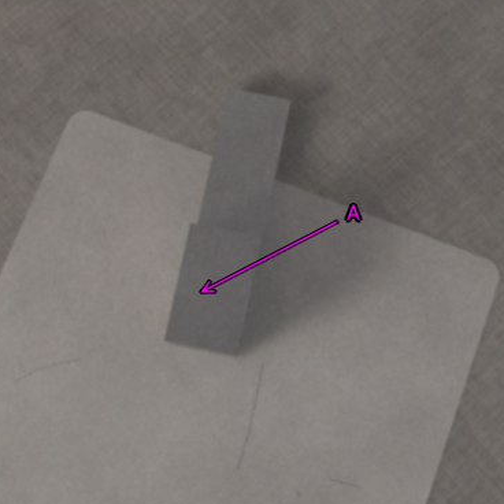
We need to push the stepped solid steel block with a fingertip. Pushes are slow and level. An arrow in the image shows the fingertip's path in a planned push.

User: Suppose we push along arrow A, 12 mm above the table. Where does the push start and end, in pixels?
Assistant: From (336, 221) to (202, 291)

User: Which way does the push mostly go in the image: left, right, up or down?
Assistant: left

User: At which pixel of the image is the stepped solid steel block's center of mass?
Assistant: (222, 260)

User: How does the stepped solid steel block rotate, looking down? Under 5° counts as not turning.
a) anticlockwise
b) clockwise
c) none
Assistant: b
